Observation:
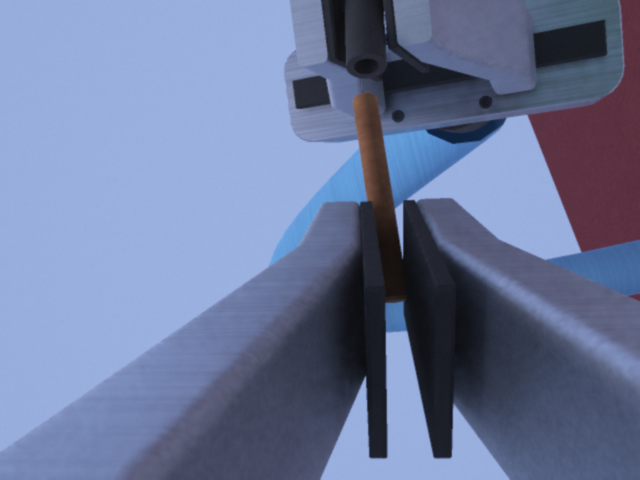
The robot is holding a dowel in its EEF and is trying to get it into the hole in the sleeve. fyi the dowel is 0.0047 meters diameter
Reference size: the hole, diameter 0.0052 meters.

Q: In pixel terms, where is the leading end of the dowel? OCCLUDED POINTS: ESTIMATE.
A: (364, 97)
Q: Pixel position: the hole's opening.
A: (366, 66)
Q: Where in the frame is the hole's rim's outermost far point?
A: (366, 74)
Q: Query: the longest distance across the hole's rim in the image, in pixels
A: 25 px
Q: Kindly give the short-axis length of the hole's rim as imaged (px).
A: 15 px
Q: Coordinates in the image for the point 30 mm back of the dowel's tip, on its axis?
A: (387, 249)
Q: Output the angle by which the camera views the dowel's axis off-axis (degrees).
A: 61 degrees
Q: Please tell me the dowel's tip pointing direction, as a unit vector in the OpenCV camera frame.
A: [-0.11, -0.96, 0.27]
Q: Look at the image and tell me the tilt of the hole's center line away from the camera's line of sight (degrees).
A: 54 degrees
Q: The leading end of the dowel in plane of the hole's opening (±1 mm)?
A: No
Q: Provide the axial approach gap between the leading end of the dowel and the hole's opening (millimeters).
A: 11.2 mm
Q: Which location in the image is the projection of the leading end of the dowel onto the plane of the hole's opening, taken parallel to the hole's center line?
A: (362, 47)
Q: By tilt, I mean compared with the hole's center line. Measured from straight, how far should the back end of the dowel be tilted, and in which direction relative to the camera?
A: 3°, toward the camera
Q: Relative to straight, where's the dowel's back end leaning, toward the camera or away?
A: It's leaning away from the camera.
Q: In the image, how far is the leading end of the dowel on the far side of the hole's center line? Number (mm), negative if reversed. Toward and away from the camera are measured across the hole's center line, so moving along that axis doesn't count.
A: -6.2
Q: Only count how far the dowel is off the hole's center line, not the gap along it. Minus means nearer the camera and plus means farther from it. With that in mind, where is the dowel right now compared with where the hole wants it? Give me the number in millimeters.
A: -6.2 mm
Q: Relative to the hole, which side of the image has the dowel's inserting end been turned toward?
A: Left
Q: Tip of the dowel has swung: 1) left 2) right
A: 1
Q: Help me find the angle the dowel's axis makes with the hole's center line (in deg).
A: 7 degrees
